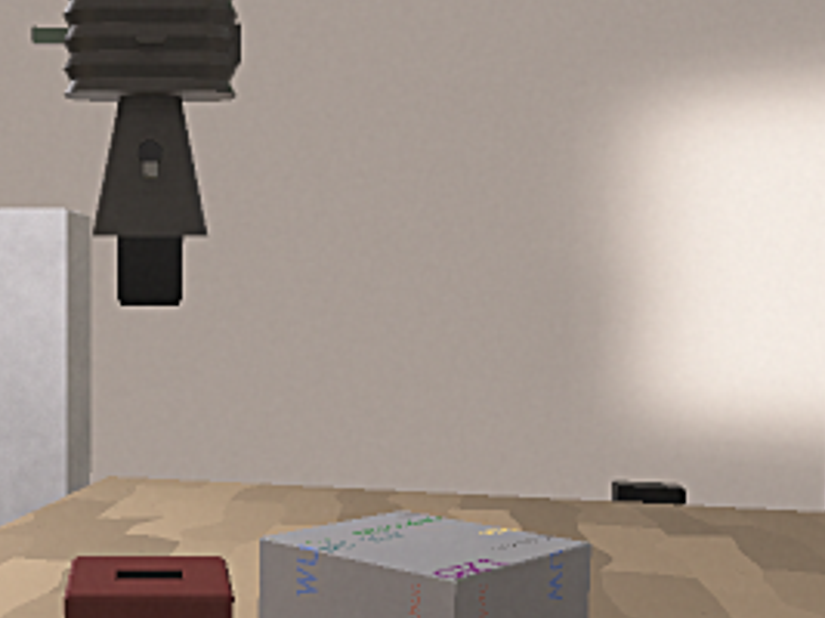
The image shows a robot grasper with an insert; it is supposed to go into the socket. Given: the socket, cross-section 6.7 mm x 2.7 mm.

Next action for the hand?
It's lined up and straight, so guide it straight in.
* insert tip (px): (149, 304)
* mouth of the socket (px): (149, 574)
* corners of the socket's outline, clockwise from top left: (115, 570), (182, 570), (183, 579), (114, 579)
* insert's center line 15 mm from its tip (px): (150, 141)
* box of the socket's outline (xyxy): [114, 570, 183, 579]
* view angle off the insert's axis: 85°
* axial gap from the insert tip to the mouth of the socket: 26.9 mm
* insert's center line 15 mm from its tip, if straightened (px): (150, 141)
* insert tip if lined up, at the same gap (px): (149, 304)
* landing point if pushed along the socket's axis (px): (149, 574)
